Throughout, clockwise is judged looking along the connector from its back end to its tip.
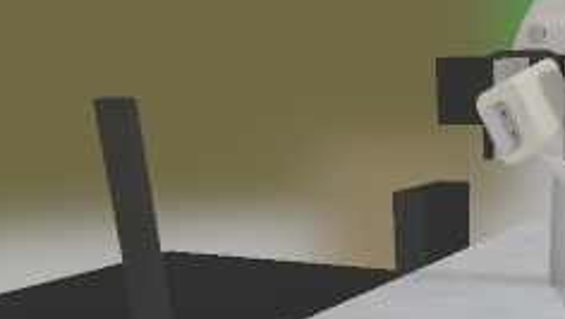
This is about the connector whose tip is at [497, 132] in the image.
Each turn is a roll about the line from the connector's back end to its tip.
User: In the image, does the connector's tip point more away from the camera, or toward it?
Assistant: Toward
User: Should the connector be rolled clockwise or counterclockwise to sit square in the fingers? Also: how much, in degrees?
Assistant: Counterclockwise, 26°
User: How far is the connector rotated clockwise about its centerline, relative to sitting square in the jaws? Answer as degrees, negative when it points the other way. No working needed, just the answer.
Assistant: +26
